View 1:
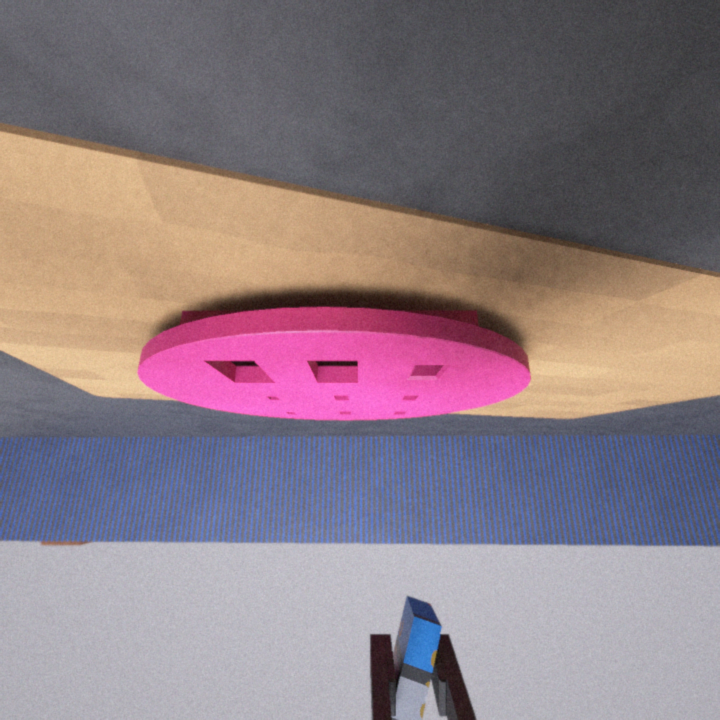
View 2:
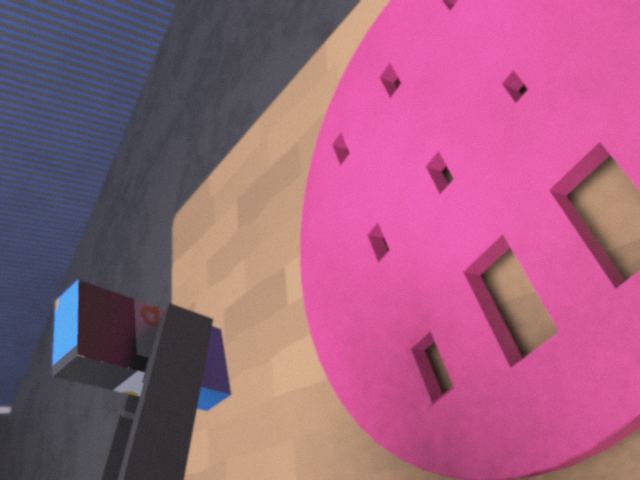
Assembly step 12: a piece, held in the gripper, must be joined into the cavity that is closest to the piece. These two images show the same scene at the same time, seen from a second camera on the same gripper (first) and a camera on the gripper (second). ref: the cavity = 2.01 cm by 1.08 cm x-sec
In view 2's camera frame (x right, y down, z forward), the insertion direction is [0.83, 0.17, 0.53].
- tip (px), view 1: x=423, y=609
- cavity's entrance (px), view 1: x=427, y=373
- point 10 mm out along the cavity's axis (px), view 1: x=428, y=397
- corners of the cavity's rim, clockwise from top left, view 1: x=417, y=366, x=446, y=366, x=435, y=379, x=410, y=379
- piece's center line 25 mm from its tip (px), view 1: x=401, y=703
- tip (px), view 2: x=214, y=369
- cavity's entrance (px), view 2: x=427, y=366
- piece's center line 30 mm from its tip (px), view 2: x=101, y=336
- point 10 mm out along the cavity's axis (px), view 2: x=404, y=364
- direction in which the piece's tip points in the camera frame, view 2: [0.65, 0.36, 0.67]
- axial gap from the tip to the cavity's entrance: 79.3 mm
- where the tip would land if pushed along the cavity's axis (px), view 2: x=454, y=382
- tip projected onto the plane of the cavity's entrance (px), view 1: x=412, y=366
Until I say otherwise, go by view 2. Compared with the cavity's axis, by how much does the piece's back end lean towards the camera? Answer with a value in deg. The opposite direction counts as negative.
14
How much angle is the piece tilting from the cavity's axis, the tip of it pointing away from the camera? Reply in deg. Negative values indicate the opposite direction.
14
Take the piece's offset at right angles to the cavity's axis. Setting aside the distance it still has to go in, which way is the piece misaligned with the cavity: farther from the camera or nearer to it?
Nearer
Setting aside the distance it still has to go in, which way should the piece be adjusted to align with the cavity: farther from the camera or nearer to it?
Farther
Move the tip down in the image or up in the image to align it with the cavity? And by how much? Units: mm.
up, 4.5 mm
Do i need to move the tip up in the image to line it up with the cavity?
yes
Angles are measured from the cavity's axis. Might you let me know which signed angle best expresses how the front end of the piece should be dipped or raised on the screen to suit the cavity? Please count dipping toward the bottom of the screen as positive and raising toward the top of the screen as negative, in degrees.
-10°
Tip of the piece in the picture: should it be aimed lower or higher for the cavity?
higher
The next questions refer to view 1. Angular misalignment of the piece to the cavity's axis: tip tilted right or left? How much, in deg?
right, 17°
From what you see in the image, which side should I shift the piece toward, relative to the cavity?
The right
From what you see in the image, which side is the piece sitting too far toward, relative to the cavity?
The left
